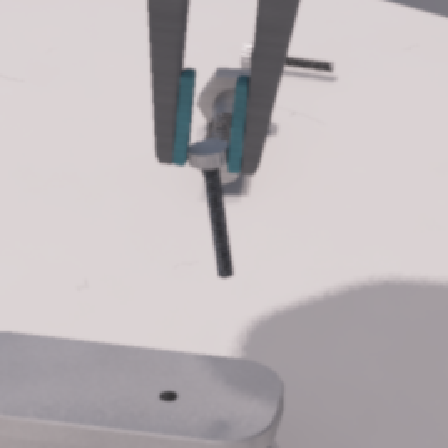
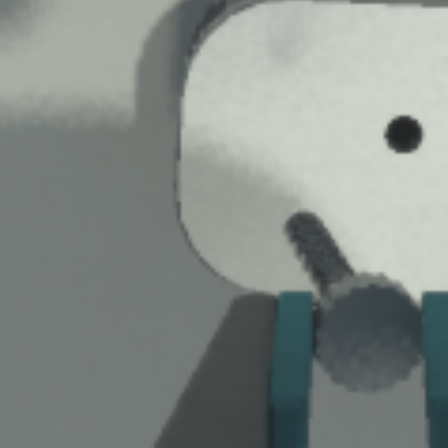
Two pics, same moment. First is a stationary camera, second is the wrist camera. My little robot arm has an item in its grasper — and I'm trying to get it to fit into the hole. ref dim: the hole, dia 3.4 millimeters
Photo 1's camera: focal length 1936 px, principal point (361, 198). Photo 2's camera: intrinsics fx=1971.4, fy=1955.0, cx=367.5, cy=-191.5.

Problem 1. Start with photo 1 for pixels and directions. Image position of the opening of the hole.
(168, 396)
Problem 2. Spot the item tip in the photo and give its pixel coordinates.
(226, 275)
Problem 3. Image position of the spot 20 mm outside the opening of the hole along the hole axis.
(169, 300)
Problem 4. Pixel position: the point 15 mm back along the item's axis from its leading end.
(214, 196)
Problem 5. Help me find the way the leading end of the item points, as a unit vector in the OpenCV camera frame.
[0.10, 0.90, 0.42]
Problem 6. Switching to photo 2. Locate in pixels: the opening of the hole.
(404, 134)
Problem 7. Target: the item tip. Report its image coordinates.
(302, 228)
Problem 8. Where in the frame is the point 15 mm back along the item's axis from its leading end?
(342, 292)
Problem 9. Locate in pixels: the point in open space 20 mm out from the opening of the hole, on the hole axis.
(423, 184)
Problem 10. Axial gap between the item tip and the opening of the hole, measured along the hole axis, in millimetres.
24.8 mm
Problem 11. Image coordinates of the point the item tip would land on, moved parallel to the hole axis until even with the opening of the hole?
(295, 160)
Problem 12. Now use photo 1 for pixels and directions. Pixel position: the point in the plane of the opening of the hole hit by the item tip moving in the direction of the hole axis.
(223, 393)
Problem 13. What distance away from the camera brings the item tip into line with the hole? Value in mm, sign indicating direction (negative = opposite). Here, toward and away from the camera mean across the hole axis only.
-0.9
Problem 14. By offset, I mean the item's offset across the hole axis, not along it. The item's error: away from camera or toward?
Away from the camera.
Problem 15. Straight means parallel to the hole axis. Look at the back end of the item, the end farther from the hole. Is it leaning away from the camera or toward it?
Away
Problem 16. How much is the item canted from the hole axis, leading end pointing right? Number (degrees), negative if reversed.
8
